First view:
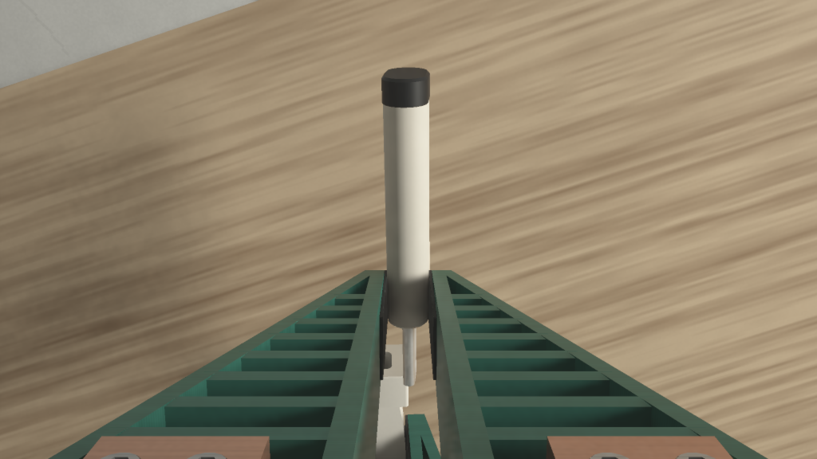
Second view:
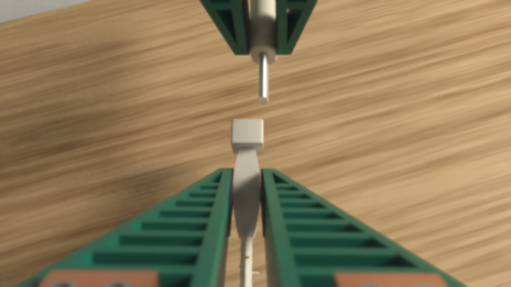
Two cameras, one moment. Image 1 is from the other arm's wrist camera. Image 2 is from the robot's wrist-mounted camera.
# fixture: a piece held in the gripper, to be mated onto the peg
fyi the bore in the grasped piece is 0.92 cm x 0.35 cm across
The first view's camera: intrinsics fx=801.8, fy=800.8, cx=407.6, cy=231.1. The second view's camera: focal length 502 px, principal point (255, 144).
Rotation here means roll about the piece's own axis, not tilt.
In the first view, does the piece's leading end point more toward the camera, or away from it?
Toward
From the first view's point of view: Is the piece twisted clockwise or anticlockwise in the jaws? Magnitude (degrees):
Clockwise, 2 degrees
